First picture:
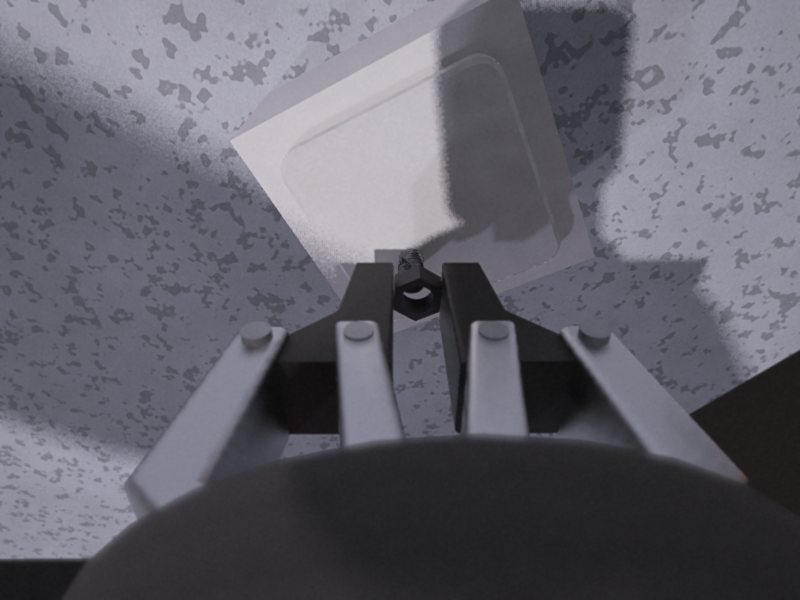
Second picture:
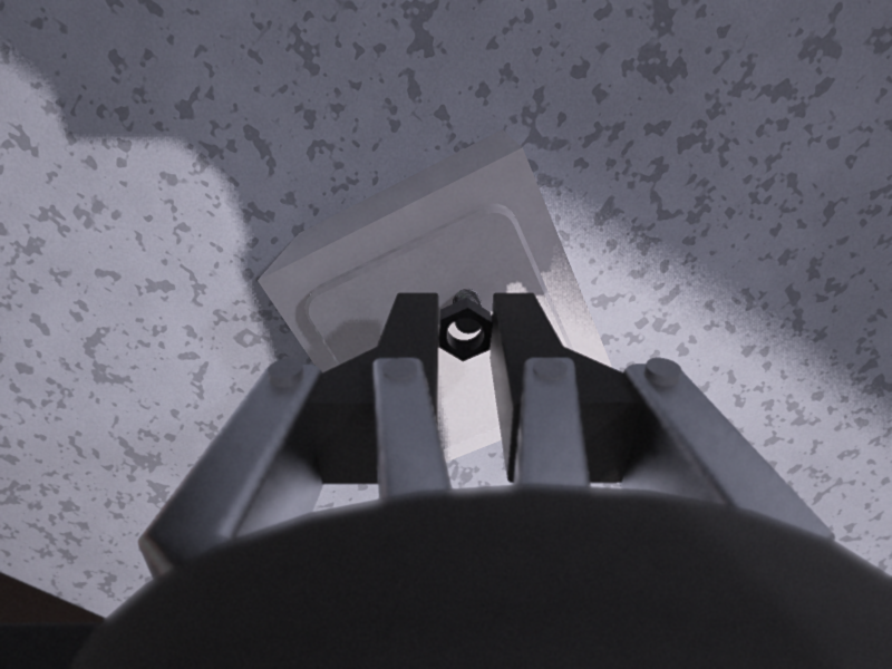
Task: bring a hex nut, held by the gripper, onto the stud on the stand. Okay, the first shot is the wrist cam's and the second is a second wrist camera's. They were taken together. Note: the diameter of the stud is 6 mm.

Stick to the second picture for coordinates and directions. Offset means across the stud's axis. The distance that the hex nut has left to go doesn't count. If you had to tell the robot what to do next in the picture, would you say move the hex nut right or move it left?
I'd say move it right.
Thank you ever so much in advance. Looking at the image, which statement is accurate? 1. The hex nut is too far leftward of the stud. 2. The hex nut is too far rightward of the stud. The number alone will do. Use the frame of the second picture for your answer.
1
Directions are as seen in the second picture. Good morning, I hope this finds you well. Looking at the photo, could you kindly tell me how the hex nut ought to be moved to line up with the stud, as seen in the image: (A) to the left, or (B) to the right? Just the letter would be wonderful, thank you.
B
